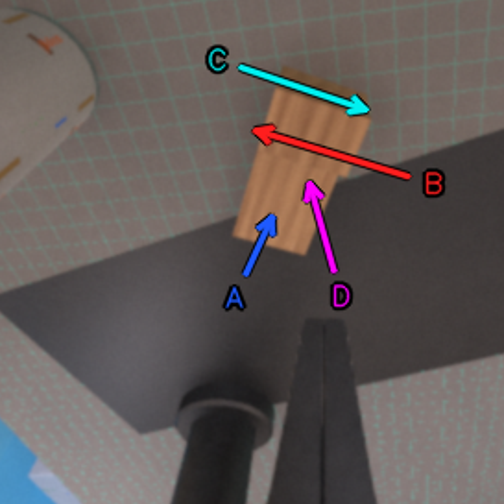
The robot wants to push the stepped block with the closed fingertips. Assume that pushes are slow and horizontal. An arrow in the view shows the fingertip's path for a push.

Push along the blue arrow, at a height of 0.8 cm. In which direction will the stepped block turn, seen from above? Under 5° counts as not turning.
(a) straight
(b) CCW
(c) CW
a
